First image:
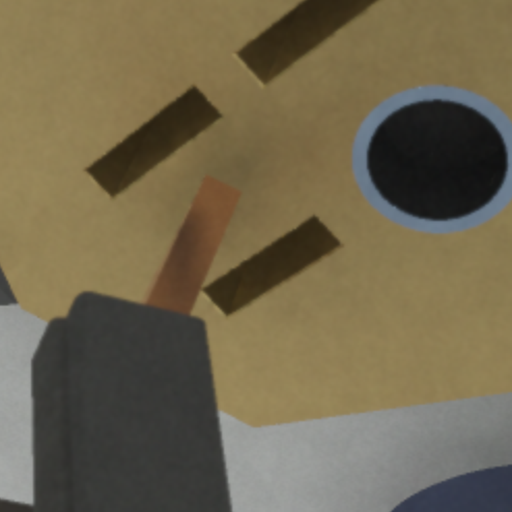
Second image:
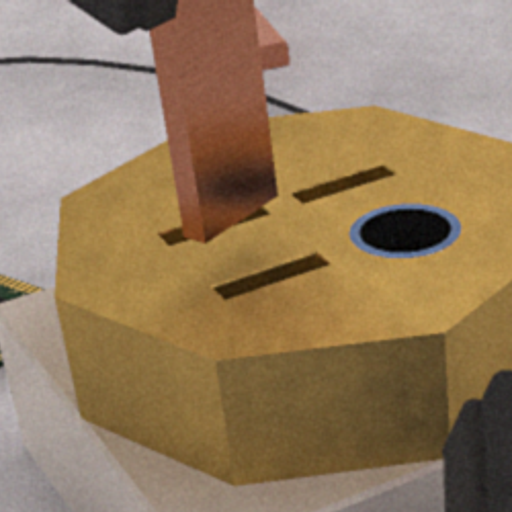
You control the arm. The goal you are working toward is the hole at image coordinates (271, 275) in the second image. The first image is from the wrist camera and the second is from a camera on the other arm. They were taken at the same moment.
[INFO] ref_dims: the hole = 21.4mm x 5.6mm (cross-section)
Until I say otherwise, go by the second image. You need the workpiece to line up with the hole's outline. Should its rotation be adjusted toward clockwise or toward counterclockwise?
It should be adjusted toward clockwise.

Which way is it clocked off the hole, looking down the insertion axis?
Counterclockwise

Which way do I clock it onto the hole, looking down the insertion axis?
Clockwise

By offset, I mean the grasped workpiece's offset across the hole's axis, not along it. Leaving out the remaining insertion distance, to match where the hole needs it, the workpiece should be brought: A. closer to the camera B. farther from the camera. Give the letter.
A

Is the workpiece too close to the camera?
No.

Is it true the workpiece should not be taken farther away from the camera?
Yes

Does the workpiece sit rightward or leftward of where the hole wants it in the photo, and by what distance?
Leftward, 5.8 mm

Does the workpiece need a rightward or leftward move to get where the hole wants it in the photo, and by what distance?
Rightward, 5.8 mm
